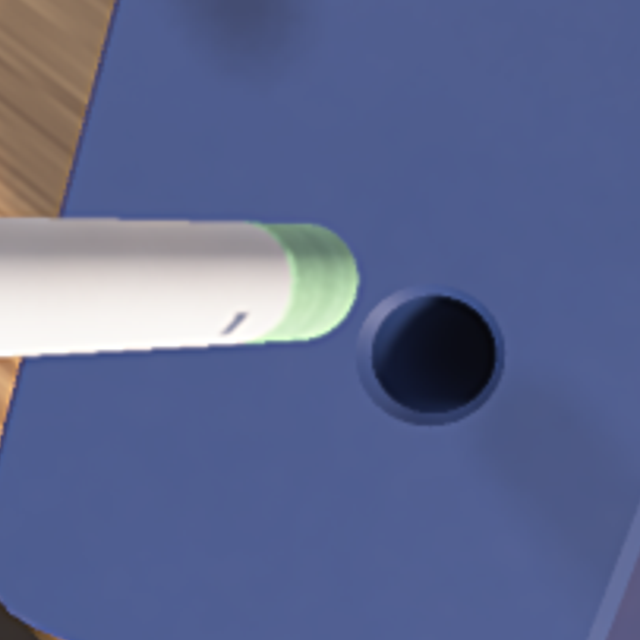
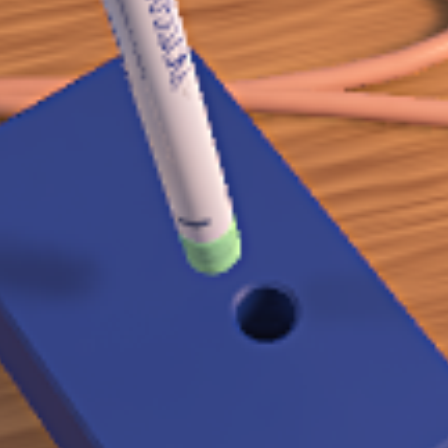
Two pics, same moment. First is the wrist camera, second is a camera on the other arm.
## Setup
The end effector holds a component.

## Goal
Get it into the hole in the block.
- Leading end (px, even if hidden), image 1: [306, 281]
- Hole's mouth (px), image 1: [428, 355]
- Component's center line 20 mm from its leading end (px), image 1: [181, 283]
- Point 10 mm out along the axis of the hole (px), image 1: [385, 366]
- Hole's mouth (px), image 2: [265, 311]
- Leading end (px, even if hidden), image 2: [214, 251]
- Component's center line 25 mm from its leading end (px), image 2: [192, 177]
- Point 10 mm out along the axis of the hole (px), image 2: [264, 285]
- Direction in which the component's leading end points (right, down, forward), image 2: [0.09, 0.49, 0.87]
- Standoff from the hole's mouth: 18.4 mm
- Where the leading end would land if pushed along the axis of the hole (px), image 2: [219, 300]
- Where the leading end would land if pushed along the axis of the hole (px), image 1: [389, 267]

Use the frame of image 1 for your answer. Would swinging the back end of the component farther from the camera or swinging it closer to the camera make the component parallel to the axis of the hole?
Closer

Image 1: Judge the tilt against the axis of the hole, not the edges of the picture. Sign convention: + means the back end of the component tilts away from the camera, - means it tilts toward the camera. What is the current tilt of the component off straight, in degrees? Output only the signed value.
+3

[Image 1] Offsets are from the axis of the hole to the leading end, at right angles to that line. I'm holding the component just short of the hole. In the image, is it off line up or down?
up

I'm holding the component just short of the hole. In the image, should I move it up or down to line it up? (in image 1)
down

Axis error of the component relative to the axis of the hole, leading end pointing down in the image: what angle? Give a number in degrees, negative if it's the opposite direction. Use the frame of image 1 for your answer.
4

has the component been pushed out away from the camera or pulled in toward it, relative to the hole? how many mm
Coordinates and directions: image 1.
pushed out away from the camera, 1.7 mm

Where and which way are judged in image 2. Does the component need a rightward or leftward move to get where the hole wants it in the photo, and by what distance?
Rightward, 8.0 mm

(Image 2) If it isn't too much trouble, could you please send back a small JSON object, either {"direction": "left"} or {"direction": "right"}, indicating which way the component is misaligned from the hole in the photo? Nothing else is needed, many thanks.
{"direction": "left"}

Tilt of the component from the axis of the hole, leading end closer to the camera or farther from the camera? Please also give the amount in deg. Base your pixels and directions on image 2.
1 degree farther
